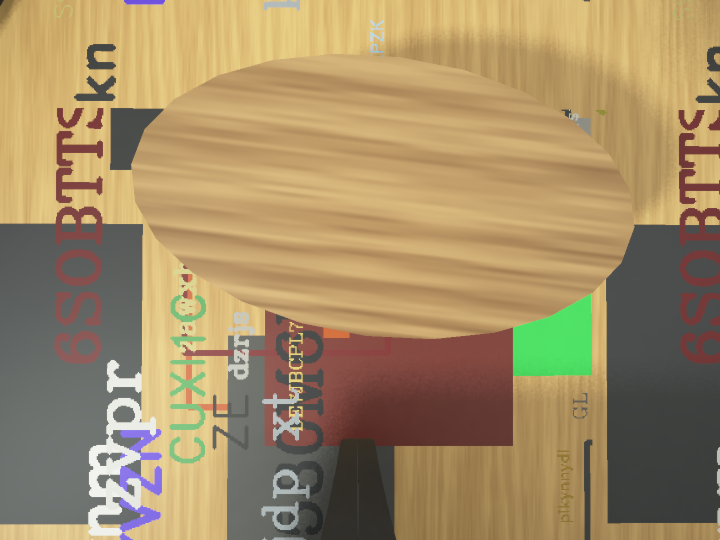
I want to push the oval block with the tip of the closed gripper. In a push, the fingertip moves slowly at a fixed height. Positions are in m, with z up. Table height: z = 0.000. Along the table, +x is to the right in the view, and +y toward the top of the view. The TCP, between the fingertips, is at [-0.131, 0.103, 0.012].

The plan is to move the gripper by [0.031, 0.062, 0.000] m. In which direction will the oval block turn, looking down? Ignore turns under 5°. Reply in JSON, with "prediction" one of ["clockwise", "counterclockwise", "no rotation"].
{"prediction": "counterclockwise"}

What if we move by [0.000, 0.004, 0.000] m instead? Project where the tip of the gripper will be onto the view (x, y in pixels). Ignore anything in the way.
[357, 428]
